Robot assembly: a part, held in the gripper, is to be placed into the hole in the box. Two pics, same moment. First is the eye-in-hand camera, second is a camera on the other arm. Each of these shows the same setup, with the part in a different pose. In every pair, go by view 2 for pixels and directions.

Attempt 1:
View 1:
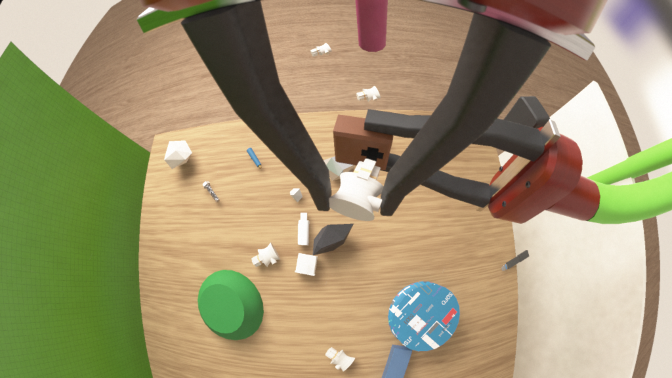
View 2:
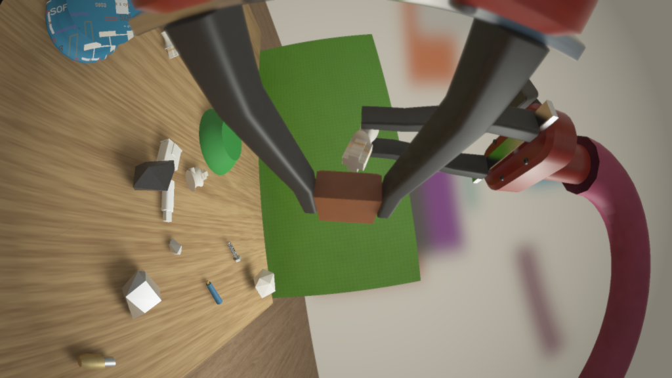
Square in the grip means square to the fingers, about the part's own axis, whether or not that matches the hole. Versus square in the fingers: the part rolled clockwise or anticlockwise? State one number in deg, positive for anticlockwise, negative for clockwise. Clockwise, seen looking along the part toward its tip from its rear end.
-3
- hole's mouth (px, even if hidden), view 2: (351, 180)

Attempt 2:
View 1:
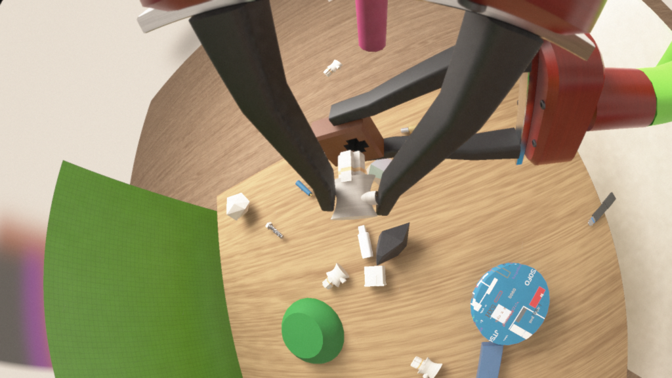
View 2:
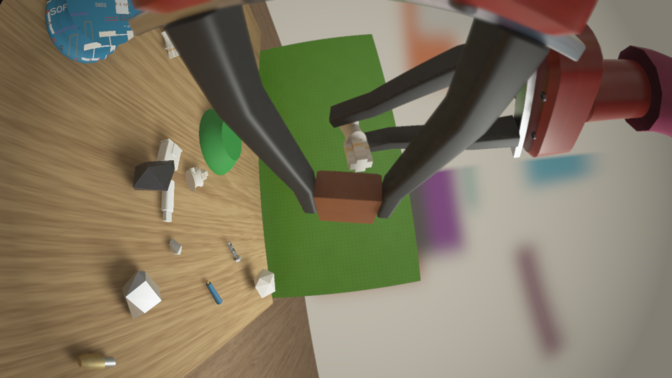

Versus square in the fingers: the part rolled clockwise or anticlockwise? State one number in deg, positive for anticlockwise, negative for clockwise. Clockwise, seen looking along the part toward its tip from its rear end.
28
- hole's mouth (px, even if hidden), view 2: (351, 180)

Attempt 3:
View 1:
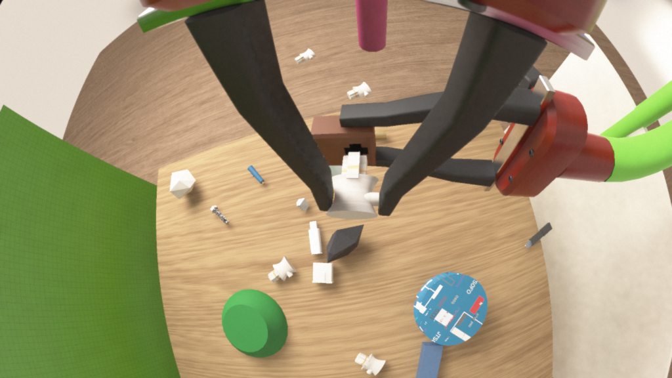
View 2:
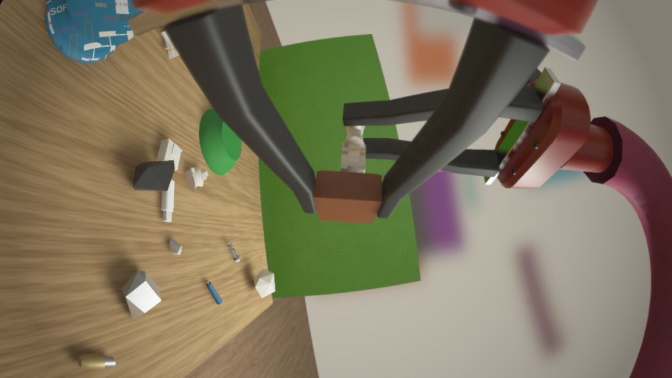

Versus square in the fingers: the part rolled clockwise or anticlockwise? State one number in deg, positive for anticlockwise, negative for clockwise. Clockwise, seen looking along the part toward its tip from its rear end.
8
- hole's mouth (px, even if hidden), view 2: (351, 180)

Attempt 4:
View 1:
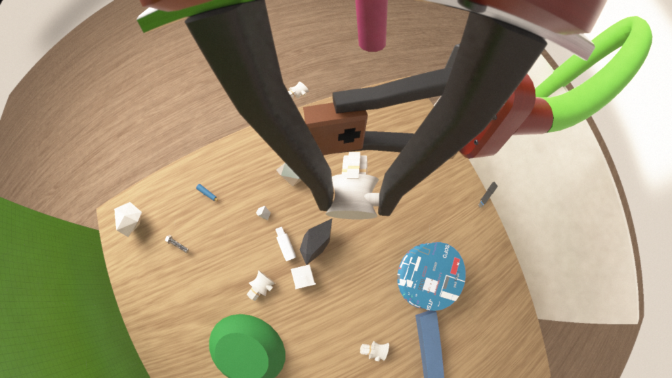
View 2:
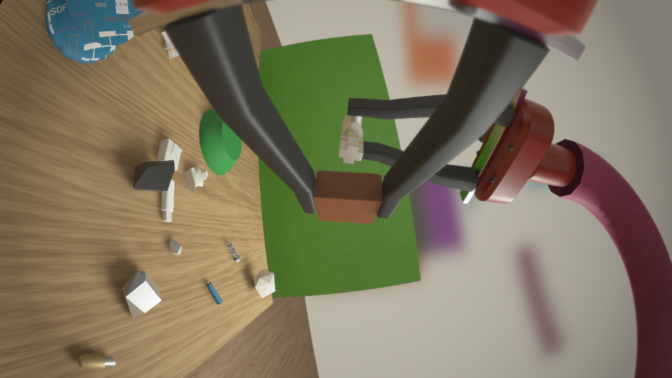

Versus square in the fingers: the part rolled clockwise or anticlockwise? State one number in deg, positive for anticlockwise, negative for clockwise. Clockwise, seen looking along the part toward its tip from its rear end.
8
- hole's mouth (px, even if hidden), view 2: (351, 180)

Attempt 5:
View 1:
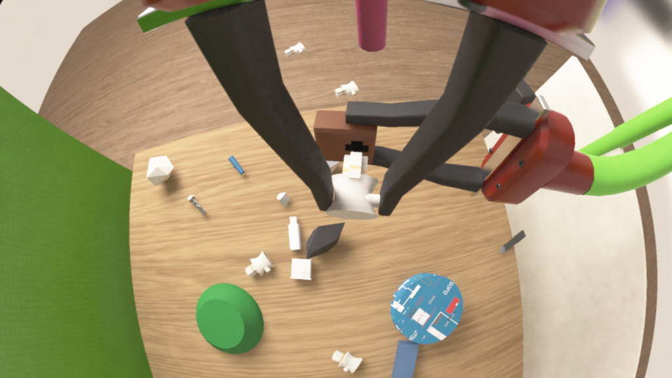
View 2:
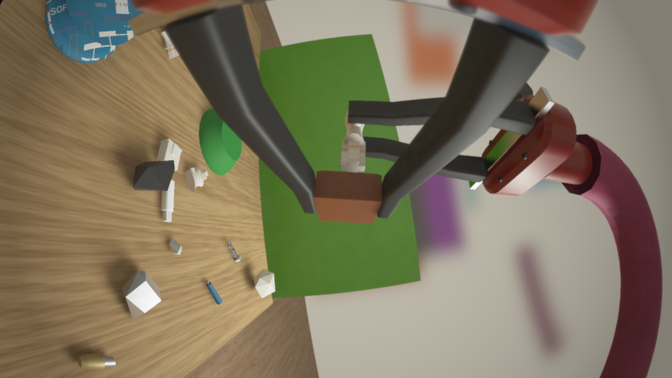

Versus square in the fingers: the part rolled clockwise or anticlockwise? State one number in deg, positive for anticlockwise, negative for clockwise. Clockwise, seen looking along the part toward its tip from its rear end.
0
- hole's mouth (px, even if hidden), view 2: (351, 180)
